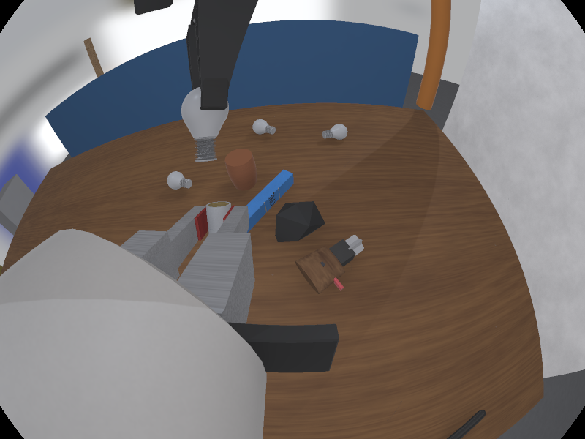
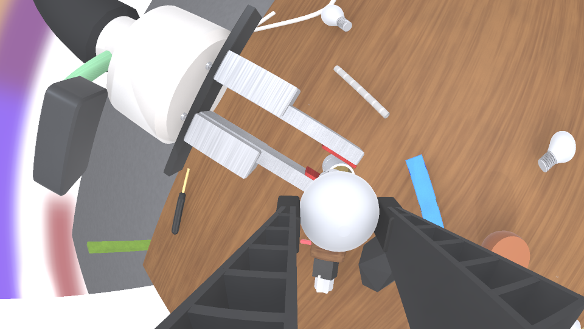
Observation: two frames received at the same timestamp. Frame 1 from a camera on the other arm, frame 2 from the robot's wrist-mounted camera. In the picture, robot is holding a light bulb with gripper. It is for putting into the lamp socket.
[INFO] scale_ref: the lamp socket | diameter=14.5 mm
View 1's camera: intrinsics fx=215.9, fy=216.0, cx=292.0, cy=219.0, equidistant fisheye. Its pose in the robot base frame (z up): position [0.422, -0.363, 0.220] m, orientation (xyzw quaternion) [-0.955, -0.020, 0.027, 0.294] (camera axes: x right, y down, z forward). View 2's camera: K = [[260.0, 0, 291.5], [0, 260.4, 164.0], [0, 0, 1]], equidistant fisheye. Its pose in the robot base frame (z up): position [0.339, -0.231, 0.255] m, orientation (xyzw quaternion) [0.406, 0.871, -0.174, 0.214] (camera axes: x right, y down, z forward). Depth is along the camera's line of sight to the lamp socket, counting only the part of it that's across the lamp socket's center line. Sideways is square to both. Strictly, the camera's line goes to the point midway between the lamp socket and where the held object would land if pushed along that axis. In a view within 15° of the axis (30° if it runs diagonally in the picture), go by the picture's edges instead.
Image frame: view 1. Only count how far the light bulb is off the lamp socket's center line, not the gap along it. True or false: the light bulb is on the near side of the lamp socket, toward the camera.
True

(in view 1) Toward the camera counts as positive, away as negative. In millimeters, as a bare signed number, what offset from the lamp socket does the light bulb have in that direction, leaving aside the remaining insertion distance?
11

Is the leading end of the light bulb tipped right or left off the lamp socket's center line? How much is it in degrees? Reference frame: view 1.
1 degree right

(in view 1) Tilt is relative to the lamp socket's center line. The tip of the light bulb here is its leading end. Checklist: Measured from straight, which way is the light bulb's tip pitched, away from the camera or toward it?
The tip is pitched 3° away from the camera.

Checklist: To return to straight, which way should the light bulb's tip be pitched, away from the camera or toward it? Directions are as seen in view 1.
The tip should be pitched 3° toward the camera.
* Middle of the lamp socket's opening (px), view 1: (218, 204)
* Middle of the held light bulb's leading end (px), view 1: (206, 160)
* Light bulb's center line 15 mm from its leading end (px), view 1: (205, 135)
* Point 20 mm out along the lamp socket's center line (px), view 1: (216, 174)
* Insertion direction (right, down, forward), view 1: [-0.01, 0.95, 0.30]
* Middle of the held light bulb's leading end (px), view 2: (331, 182)
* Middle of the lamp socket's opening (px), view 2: (340, 177)
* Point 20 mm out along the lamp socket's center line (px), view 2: (346, 190)
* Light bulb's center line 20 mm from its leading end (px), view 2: (335, 199)
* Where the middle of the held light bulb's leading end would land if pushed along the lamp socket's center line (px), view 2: (324, 164)
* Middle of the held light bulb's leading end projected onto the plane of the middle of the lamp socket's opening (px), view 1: (209, 209)

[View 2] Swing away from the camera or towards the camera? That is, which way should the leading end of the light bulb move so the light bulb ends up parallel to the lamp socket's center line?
Towards

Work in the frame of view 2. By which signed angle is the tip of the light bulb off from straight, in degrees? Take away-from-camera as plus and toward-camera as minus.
+2°

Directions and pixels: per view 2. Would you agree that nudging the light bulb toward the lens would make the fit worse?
Yes
